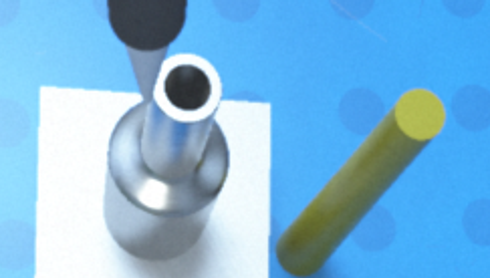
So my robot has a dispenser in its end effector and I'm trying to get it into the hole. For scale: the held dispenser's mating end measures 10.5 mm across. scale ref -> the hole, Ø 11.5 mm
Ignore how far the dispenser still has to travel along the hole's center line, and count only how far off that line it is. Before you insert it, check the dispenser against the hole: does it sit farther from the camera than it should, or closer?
Closer
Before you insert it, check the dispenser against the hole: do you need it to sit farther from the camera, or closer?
Farther
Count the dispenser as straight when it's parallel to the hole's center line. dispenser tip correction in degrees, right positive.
-5
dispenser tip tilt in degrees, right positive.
5
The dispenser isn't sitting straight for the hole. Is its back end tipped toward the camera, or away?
Toward
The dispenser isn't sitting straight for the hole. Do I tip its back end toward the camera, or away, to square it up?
Away
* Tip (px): [147, 98]
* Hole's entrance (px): [187, 87]
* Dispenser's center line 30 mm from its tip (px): [147, 9]
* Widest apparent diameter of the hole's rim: 50 px
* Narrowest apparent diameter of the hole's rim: 47 px
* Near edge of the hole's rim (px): [182, 111]
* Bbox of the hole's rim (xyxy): [163, 63, 211, 111]
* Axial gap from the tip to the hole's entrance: 14.1 mm
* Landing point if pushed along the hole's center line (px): [141, 132]
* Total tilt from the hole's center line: 6°
